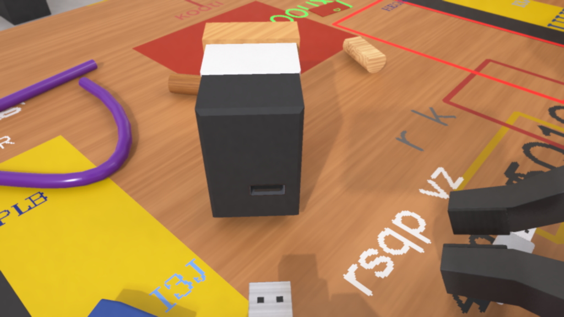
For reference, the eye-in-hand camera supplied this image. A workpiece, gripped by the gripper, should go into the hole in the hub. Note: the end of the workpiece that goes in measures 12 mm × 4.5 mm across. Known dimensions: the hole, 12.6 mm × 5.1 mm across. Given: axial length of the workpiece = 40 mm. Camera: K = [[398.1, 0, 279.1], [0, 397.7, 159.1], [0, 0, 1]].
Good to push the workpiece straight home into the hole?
Yes. It's lined up and straight, so push it straight in.
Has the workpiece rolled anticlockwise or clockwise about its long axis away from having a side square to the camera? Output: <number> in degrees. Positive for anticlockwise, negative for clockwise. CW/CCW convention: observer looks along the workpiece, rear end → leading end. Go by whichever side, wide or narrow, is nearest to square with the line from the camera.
0
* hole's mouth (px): (267, 190)
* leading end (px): (269, 285)
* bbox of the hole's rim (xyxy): [249, 184, 284, 195]
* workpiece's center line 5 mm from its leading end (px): (270, 301)
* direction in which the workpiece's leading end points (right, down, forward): [-0.04, -0.67, 0.74]
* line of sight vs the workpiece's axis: 59°
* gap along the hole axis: 38.6 mm
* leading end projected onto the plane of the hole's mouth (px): (267, 190)
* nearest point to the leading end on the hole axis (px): (269, 285)
